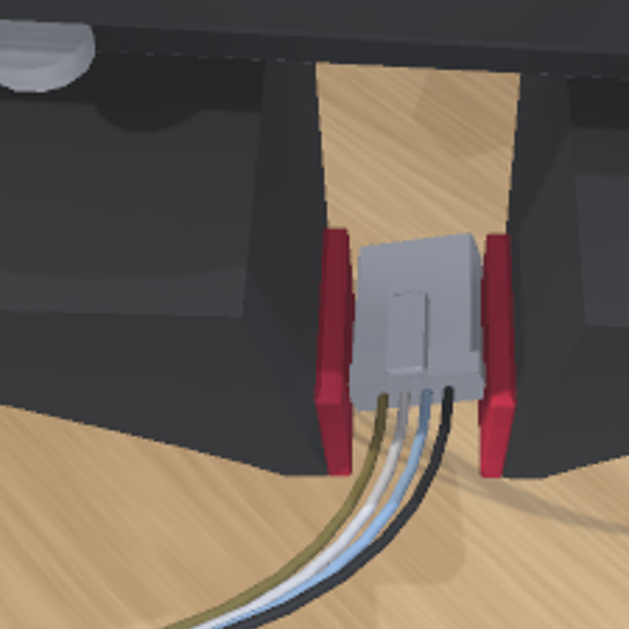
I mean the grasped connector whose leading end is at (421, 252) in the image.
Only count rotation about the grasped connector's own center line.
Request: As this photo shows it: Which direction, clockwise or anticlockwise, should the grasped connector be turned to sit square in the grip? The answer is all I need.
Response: Clockwise
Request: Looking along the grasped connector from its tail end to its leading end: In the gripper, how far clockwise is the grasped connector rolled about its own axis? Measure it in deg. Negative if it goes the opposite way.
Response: -16
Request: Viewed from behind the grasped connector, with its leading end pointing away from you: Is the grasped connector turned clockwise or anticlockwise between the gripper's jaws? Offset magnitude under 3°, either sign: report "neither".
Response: Anticlockwise
